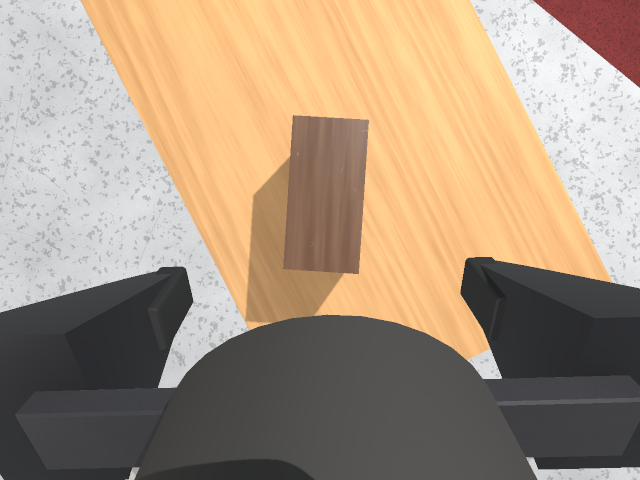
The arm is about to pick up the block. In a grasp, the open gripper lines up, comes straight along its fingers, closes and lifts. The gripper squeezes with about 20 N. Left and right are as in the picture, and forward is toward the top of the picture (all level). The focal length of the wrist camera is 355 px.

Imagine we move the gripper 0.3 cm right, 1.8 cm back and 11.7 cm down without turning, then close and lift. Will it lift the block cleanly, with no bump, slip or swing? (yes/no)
no

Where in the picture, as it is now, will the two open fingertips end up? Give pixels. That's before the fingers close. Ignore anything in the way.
(261, 288) and (397, 283)

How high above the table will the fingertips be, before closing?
1.6 cm

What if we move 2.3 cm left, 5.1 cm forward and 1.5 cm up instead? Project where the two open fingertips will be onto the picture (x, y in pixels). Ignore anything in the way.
(91, 115) and (403, 103)

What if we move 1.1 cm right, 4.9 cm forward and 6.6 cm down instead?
(260, 171) and (434, 165)

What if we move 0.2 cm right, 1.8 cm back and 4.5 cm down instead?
(231, 309) and (427, 304)

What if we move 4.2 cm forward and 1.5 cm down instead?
(204, 165) and (447, 156)
